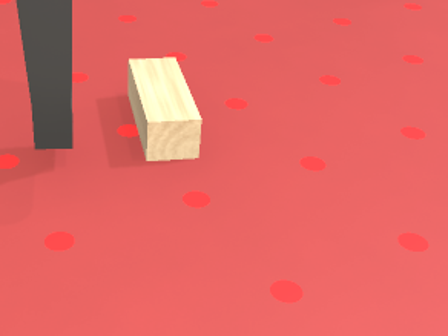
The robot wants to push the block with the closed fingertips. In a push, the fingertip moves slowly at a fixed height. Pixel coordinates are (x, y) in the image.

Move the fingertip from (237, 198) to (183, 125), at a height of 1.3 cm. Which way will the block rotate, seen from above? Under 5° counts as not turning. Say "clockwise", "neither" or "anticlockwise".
neither
